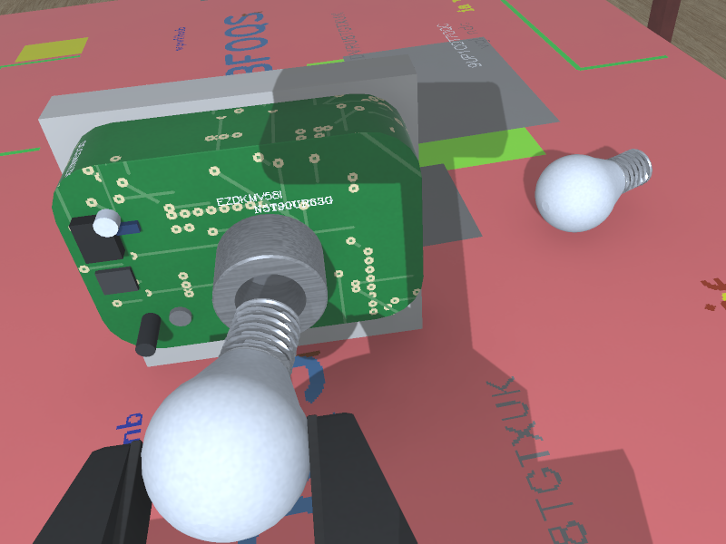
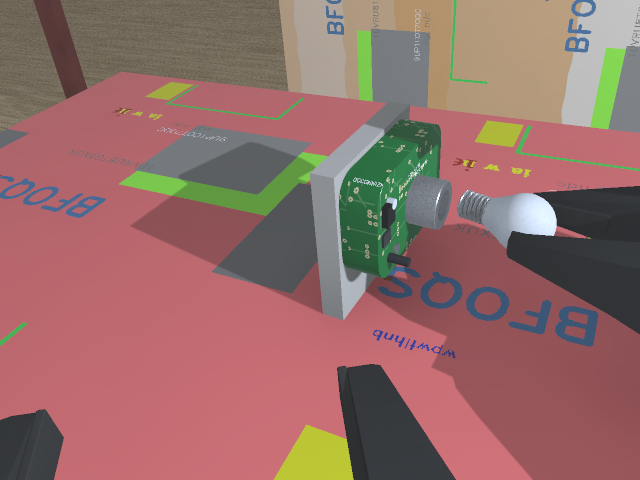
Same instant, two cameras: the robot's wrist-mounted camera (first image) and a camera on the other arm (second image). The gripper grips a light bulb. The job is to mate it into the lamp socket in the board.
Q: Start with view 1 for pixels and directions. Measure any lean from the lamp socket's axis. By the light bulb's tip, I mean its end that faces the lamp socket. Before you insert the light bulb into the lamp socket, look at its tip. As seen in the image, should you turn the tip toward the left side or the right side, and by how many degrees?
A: The left side, 12 degrees

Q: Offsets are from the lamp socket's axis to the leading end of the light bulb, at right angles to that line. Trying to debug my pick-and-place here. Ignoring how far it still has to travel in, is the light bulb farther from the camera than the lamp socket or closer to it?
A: Closer

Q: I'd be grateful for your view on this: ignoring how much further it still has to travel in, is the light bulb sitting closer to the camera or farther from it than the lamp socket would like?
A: closer

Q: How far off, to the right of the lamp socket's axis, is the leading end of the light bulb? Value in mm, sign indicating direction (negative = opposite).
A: 0

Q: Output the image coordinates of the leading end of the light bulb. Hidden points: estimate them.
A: (268, 321)

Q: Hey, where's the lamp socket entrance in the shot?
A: (270, 301)

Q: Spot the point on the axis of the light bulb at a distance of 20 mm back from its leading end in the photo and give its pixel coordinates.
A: (240, 416)

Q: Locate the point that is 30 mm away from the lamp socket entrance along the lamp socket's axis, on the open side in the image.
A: (272, 436)

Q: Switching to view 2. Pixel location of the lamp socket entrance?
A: (443, 205)

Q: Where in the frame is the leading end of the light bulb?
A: (464, 203)

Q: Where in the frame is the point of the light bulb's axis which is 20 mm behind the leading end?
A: (509, 218)

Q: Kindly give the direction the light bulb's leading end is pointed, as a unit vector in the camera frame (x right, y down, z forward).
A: [-0.75, -0.33, 0.58]

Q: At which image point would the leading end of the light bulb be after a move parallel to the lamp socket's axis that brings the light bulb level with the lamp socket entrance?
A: (444, 199)

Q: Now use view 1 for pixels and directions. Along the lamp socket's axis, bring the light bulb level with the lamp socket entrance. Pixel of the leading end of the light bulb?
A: (268, 289)

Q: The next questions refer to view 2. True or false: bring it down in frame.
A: True

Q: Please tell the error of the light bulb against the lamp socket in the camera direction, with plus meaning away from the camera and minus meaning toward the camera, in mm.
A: -2 mm

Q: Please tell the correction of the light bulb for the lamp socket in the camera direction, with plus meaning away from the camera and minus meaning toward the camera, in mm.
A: +2 mm
